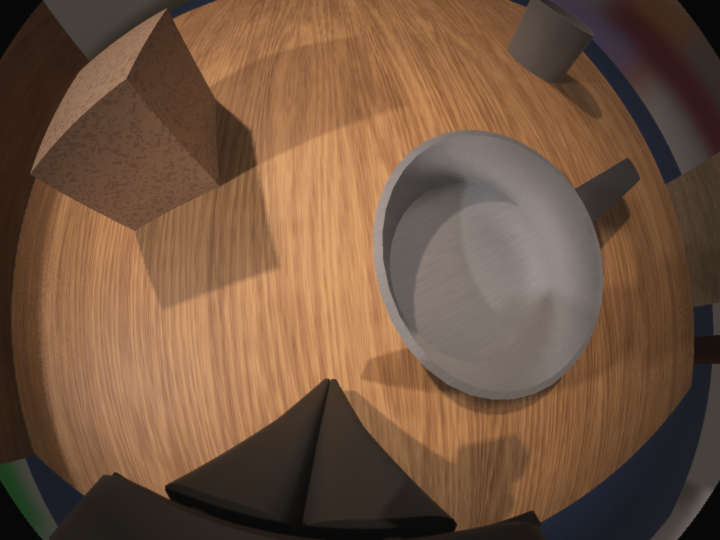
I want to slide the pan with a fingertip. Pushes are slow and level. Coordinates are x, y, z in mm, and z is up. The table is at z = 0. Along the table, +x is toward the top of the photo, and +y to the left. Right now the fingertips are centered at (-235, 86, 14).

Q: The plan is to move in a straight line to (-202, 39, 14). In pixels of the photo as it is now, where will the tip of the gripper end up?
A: (434, 314)

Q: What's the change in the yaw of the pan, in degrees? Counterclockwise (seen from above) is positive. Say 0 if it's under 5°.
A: 0
